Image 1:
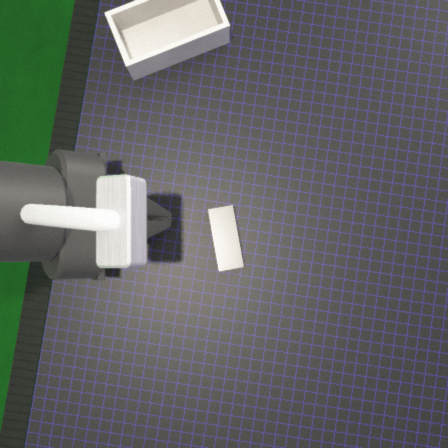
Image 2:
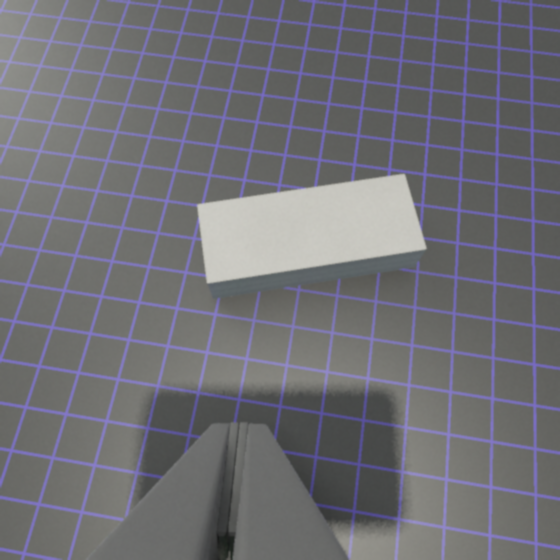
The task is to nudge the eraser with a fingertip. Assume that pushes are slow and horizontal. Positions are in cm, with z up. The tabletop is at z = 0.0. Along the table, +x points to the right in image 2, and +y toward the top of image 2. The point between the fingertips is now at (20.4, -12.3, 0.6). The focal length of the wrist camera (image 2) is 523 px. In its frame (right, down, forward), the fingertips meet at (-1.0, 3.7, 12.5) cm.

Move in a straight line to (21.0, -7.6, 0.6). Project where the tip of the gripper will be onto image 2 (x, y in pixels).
(263, 253)

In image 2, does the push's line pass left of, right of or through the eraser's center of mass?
Left of it

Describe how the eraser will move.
It slides, and turns clockwise by about 15° (seen from above).
